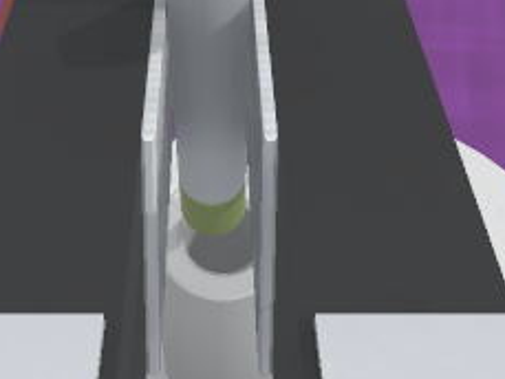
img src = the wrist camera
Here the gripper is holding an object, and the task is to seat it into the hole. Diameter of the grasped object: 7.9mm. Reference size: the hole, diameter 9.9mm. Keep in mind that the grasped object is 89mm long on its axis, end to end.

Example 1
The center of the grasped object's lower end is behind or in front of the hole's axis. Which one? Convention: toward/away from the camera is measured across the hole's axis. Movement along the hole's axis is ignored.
behind
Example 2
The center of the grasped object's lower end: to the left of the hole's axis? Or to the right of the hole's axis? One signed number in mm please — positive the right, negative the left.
-1.2
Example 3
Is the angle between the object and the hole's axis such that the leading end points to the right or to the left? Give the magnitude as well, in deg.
1° right
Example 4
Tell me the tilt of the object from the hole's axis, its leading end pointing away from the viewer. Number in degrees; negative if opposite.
-1
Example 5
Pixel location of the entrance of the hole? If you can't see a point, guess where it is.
(222,233)
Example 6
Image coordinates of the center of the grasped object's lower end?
(213,209)
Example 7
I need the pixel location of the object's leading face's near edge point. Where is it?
(213,231)
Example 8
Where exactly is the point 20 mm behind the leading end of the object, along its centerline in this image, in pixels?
(211,123)
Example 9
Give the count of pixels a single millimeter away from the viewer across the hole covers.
7.5
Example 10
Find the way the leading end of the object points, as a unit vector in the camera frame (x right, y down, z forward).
[0.02, 0.65, 0.76]
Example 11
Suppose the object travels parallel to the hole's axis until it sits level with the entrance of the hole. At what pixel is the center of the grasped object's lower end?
(213,227)
